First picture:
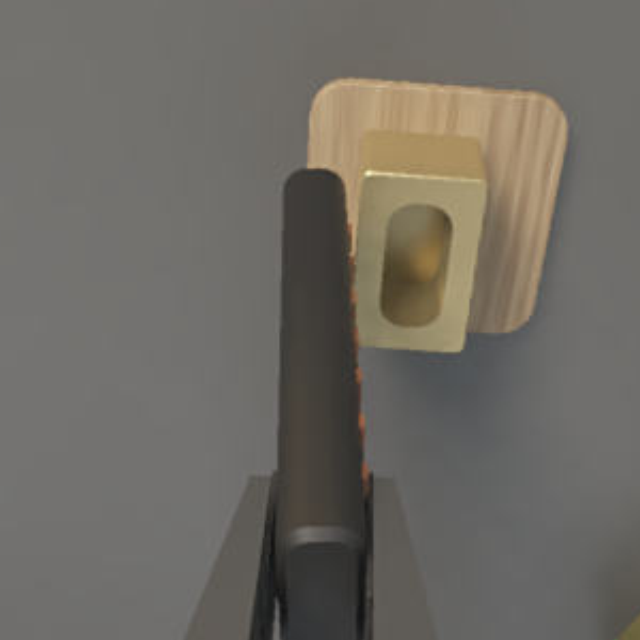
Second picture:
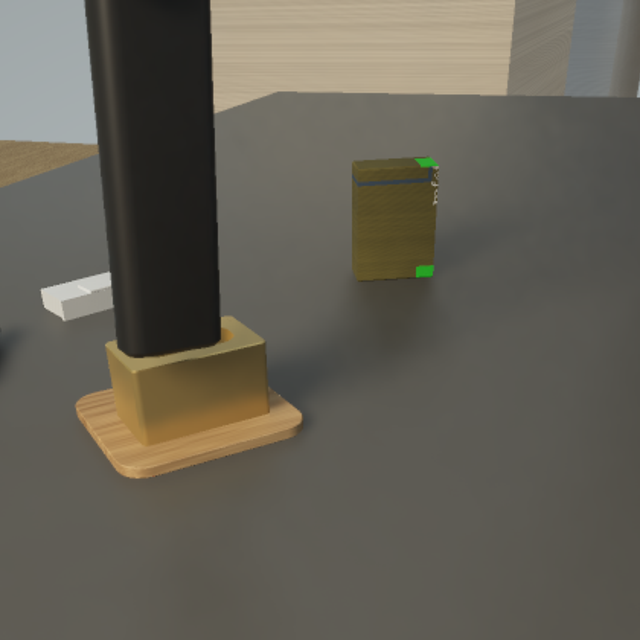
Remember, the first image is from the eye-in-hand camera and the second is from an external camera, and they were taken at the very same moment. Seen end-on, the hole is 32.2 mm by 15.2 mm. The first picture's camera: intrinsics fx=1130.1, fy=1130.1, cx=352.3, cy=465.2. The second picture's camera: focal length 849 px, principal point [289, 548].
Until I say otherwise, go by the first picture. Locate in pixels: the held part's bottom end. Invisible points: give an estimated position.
[315, 227]
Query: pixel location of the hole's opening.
[415, 268]
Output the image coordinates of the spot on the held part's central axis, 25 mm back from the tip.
[316, 292]
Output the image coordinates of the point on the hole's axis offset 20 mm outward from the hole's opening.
[418, 311]
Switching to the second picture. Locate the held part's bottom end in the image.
[170, 347]
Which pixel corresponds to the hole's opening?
[184, 341]
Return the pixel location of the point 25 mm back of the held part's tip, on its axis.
[164, 257]
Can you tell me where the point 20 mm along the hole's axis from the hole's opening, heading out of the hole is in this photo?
[177, 279]
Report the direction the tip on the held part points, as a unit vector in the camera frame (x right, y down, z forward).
[-0.01, 0.86, 0.50]
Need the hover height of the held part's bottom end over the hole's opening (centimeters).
0.90
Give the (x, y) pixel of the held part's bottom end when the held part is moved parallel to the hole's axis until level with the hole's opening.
[174, 376]
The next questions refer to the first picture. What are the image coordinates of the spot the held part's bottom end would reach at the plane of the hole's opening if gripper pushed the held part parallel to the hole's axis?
[316, 209]
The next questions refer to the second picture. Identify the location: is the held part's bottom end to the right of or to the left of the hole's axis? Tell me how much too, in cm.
0.45 cm left
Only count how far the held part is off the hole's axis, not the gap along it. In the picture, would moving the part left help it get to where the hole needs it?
No
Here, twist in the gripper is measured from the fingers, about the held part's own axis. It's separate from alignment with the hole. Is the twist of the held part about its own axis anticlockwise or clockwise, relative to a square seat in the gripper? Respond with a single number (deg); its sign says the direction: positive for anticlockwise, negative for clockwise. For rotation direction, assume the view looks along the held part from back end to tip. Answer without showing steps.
0
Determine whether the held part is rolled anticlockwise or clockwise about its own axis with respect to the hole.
Anticlockwise
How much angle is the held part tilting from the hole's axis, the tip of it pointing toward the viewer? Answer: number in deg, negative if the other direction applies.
5
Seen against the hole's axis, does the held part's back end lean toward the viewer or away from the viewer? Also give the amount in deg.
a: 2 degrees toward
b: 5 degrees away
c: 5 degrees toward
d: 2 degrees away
b
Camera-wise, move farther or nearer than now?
Farther
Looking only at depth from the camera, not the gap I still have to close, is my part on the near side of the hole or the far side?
It's on the near side.
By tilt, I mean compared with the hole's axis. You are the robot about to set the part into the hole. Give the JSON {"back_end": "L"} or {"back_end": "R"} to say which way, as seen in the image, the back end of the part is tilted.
{"back_end": "R"}
